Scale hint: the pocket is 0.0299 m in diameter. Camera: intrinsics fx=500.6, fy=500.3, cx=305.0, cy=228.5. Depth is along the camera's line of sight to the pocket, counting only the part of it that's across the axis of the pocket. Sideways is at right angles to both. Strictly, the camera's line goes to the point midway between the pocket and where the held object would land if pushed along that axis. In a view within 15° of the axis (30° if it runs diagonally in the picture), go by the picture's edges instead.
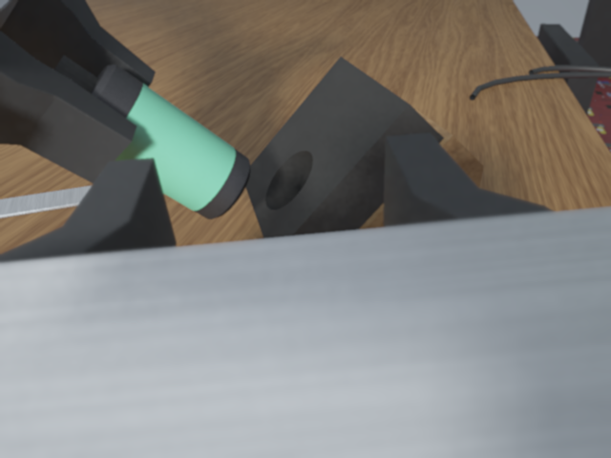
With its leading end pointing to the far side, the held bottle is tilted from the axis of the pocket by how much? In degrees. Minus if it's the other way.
0
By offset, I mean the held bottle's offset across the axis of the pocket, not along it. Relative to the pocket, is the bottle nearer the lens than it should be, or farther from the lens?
Nearer
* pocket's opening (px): (288,179)
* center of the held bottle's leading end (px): (230,190)
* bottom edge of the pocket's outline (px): (268,208)
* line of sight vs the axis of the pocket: 64°
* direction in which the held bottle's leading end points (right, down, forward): [0.72, 0.48, 0.51]
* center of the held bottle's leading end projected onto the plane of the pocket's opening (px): (272,217)
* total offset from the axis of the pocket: 19 mm
